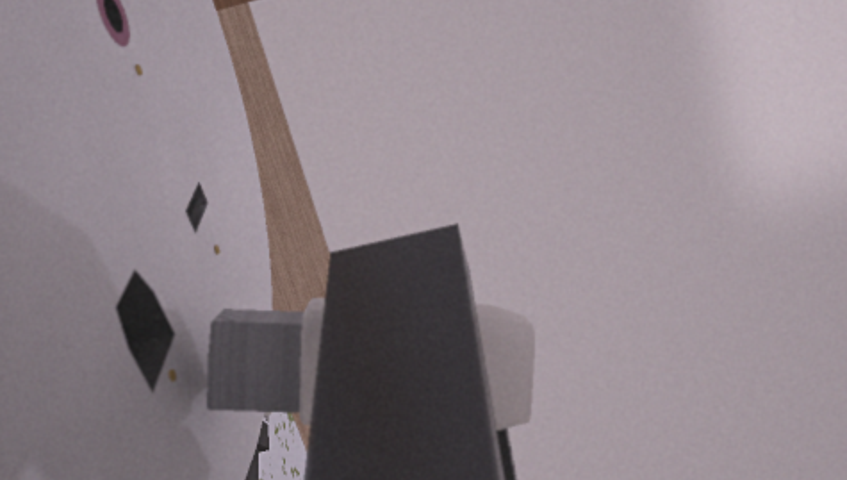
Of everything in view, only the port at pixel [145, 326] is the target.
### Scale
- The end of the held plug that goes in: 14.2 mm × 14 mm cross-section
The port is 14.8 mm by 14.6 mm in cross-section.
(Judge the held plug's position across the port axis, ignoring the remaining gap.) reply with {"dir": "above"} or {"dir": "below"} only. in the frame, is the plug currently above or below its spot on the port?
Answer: {"dir": "below"}
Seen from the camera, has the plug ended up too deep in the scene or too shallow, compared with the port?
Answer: Too deep
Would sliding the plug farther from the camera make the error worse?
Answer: Yes
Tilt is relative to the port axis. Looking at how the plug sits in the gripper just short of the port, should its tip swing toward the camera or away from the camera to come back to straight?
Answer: Its tip should swing 8.9° away from the camera.
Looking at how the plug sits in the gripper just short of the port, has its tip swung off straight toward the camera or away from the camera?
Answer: Its tip has swung 8.9° toward the camera.
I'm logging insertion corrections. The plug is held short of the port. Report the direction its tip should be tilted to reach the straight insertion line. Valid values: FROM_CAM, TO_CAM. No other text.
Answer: FROM_CAM
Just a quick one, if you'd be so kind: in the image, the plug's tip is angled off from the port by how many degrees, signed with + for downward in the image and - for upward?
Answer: -14.3°
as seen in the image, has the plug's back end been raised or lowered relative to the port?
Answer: it's been lowered.
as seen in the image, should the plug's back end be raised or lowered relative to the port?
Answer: it should be raised.
